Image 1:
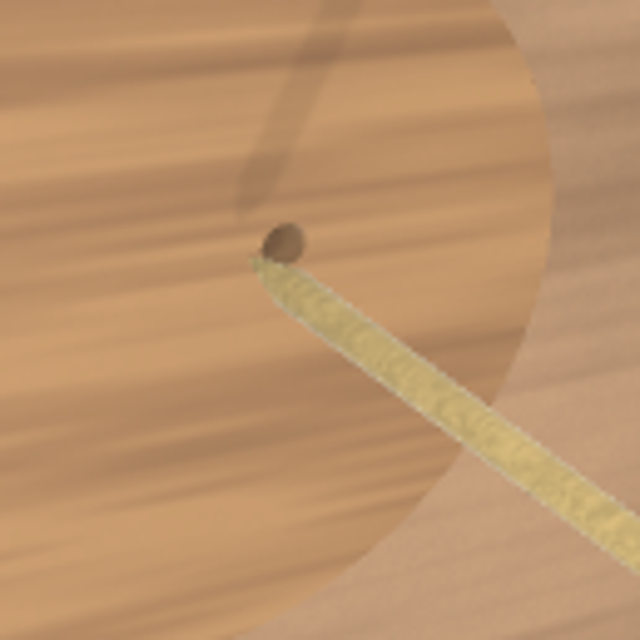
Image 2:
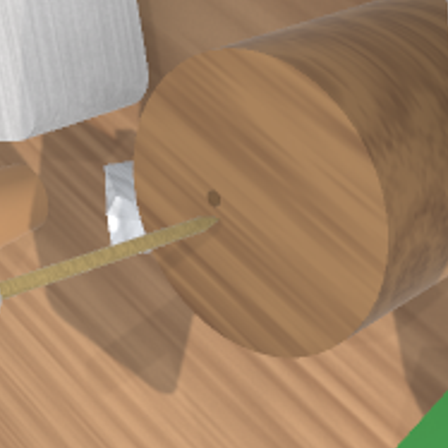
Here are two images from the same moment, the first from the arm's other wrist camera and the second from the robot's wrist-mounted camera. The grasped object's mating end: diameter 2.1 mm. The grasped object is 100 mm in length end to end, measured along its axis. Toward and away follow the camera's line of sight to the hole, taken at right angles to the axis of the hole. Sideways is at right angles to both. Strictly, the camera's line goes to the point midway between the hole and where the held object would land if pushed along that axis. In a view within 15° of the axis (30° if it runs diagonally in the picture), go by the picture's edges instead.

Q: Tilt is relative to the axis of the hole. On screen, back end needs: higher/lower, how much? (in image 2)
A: Lower, 4°
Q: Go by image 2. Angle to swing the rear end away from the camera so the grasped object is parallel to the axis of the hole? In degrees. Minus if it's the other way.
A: -1
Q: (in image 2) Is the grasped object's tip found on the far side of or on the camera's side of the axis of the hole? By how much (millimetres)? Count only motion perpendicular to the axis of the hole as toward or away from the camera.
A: Camera's side, 1 mm
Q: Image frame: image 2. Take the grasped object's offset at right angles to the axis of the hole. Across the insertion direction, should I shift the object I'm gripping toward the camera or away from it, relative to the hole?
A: I should shift it away from the camera.
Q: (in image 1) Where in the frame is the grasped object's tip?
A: [251, 258]
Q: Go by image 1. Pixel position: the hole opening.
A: [283, 246]
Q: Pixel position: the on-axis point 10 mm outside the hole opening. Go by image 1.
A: [399, 339]
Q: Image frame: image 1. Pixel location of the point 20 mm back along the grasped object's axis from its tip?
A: [520, 459]
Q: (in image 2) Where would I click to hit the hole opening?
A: [213, 198]
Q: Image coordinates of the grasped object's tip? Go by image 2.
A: [218, 218]
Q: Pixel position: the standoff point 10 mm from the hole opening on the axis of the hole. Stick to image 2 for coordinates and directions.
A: [163, 219]
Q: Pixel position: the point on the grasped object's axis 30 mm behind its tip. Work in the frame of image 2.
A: [42, 277]
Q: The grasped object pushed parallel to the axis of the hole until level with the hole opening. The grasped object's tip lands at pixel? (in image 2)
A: [226, 214]
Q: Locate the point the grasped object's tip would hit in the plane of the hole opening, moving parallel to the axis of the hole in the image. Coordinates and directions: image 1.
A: [231, 242]
